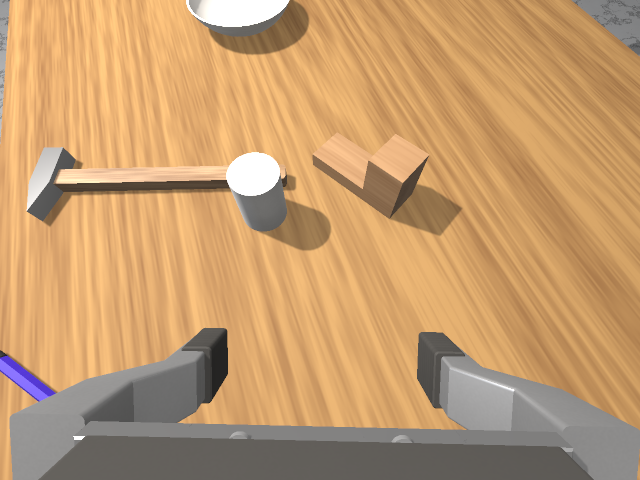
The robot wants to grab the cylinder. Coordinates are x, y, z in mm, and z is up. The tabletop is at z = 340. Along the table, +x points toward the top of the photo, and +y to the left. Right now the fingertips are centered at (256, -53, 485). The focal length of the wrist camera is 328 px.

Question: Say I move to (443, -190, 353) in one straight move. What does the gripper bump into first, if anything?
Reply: The stepped block

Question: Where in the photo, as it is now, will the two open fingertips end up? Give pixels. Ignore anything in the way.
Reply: (417, 177) and (494, 178)

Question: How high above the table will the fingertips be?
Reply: 13 mm

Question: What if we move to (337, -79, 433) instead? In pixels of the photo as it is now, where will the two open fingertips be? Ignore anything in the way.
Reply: (301, 235) and (421, 237)

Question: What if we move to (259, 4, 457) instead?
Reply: (128, 354) and (287, 357)

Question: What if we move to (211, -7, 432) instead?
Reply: (153, 459) and (310, 463)
